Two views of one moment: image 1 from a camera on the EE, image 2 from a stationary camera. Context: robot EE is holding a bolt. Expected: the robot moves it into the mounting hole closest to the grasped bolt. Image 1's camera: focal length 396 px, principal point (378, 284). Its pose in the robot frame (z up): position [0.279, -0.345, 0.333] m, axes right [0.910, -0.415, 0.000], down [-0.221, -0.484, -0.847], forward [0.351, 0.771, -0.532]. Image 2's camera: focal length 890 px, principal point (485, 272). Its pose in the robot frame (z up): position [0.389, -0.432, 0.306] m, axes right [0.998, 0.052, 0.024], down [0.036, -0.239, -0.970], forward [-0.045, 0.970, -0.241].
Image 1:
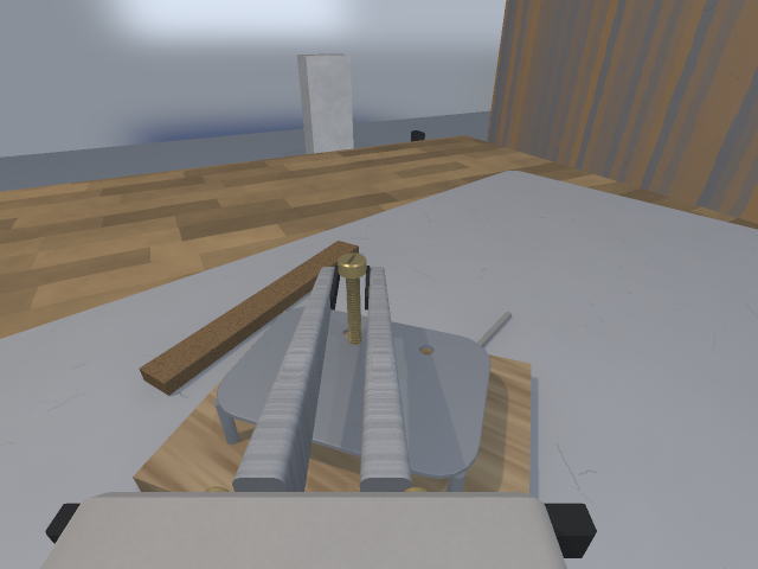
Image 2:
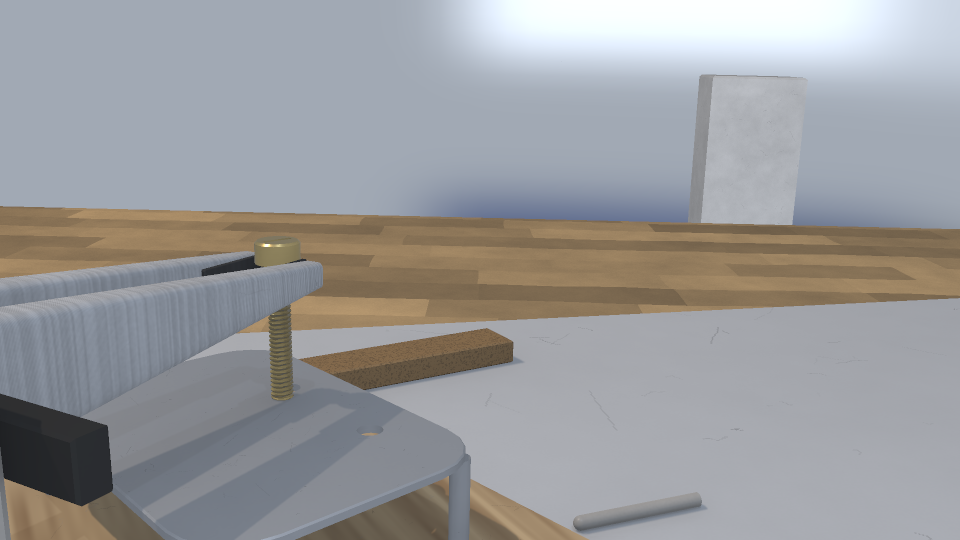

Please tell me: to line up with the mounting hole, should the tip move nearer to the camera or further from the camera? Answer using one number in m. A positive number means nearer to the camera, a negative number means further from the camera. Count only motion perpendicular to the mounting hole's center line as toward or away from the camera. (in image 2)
-0.007

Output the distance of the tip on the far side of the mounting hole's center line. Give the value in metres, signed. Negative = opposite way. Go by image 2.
-0.007

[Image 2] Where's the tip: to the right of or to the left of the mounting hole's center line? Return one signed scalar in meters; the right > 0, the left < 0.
-0.002

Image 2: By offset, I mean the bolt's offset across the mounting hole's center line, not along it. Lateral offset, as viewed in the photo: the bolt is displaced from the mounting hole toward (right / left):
Left
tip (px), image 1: (355, 341)
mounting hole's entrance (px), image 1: (349, 332)
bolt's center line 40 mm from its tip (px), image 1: (352, 263)
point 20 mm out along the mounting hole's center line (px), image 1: (347, 297)
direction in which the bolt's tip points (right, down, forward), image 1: [0.00, 0.85, 0.53]
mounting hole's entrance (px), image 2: (288, 387)
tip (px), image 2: (282, 396)
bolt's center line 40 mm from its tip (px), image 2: (277, 248)
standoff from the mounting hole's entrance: 0.000 m
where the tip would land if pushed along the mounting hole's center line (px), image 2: (282, 397)
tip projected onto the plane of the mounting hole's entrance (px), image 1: (355, 341)
